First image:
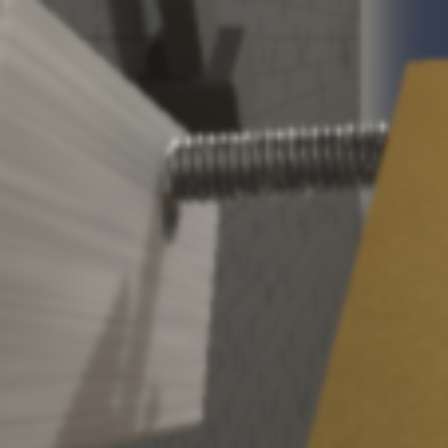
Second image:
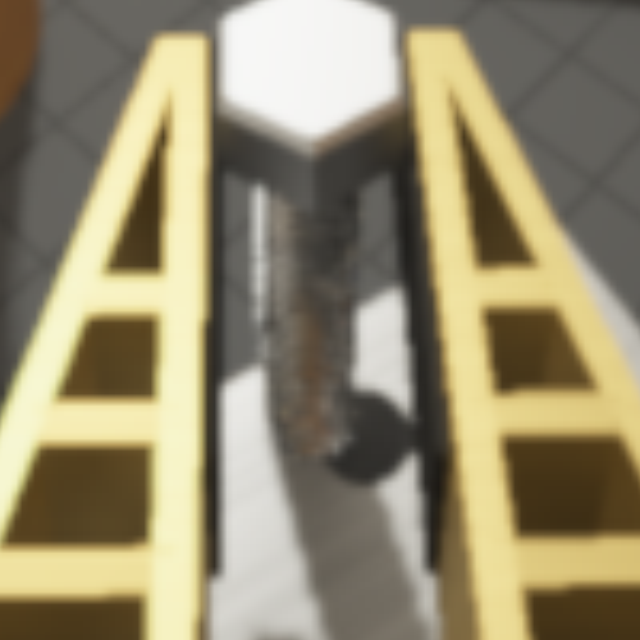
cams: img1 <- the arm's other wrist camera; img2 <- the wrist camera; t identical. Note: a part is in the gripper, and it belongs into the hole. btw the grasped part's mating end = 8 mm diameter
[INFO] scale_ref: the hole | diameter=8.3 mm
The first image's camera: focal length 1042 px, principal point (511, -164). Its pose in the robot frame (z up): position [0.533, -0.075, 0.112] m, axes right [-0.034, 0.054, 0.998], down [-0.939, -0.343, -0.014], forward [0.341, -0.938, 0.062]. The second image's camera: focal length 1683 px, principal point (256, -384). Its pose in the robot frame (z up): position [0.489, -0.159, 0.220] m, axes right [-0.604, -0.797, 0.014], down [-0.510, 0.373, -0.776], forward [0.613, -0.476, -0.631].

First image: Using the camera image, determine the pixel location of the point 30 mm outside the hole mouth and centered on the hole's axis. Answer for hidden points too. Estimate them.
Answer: (425, 199)

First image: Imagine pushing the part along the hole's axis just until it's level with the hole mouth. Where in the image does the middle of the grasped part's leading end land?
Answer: (168, 171)

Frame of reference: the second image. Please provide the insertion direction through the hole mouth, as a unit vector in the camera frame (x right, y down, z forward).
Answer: [-0.01, 0.78, 0.63]

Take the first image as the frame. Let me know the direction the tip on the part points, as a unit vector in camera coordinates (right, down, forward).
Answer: [-1.00, 0.05, -0.07]

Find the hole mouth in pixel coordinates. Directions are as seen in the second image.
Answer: (364, 435)

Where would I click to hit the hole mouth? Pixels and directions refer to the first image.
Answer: (171, 208)

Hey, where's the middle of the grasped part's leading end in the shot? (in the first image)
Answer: (171, 171)

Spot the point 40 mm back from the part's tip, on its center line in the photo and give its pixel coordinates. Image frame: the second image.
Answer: (309, 127)

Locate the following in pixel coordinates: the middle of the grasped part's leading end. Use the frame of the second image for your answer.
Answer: (308, 414)

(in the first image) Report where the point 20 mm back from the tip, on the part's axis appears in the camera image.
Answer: (342, 159)

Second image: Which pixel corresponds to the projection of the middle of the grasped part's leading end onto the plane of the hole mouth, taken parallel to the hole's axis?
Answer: (308, 416)
